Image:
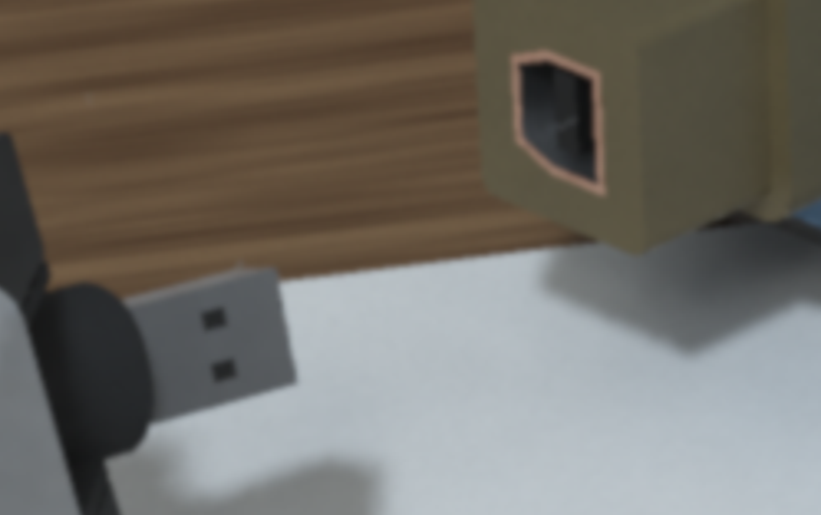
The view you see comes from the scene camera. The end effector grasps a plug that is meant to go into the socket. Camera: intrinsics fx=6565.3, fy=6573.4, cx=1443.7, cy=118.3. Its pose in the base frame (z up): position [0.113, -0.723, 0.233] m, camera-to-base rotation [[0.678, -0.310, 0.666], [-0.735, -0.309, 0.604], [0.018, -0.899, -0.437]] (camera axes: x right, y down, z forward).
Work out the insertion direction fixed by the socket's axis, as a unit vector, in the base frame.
[1.00, 0.06, 0.00]
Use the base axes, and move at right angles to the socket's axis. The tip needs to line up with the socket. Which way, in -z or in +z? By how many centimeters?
0.03 cm -z
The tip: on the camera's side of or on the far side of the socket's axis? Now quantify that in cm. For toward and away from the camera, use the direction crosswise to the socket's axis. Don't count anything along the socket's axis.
0.76 cm to the camera's side
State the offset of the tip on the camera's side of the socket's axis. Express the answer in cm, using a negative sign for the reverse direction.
0.76
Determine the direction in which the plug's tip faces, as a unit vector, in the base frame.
[0.99, -0.05, -0.10]
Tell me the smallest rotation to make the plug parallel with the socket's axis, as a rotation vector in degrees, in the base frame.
[0, -6, 6]
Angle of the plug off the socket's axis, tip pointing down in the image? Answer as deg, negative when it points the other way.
8
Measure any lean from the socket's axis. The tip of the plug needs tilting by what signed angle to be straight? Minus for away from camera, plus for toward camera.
-2°
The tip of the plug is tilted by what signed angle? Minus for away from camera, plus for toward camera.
+2°
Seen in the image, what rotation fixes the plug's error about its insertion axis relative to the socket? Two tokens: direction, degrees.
clockwise 20
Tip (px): (259, 325)
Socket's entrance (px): (558, 116)
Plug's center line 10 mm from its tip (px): (134, 359)
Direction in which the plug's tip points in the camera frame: [0.71, -0.21, 0.68]
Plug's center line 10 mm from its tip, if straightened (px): (145, 377)
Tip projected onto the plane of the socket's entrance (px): (644, 148)
